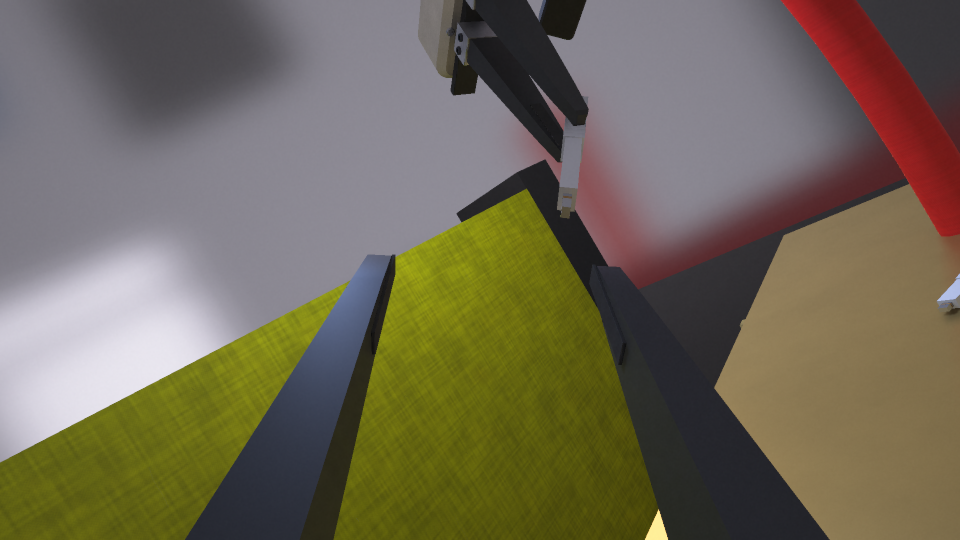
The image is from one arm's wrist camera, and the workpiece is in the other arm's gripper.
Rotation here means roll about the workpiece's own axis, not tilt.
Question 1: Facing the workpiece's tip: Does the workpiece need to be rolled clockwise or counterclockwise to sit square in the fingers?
Clockwise
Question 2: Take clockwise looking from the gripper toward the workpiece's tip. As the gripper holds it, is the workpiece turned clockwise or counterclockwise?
Clockwise
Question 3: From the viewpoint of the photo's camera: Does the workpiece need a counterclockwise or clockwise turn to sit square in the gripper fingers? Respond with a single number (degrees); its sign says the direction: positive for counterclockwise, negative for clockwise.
-10
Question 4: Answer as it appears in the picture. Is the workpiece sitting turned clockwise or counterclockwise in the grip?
Counterclockwise
